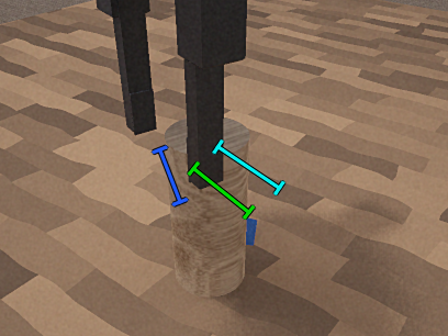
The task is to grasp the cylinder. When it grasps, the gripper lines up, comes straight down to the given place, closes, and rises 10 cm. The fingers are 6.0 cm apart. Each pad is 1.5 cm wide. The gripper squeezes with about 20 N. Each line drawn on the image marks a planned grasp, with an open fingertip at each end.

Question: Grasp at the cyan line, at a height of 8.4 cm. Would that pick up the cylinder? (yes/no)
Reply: no
